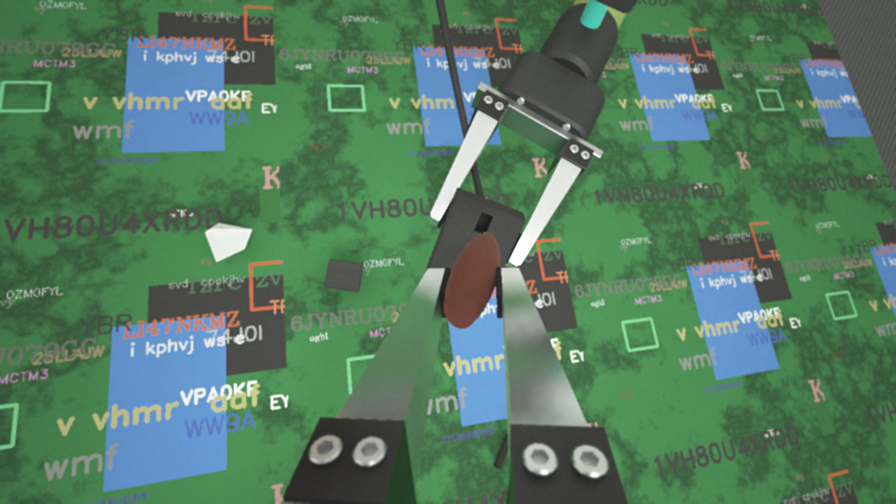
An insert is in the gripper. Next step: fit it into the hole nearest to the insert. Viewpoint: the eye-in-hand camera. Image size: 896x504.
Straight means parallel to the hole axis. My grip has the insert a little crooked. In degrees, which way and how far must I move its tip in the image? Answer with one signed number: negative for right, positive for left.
9°
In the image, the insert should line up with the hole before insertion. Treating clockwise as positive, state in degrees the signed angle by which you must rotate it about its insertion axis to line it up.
+23°
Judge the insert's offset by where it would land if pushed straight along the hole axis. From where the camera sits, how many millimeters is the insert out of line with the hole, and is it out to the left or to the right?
2 mm, to the right
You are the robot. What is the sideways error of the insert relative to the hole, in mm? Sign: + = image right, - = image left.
+2 mm
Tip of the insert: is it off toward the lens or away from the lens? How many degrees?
Away from the lens, 4°
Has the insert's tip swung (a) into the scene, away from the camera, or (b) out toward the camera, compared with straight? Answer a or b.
a
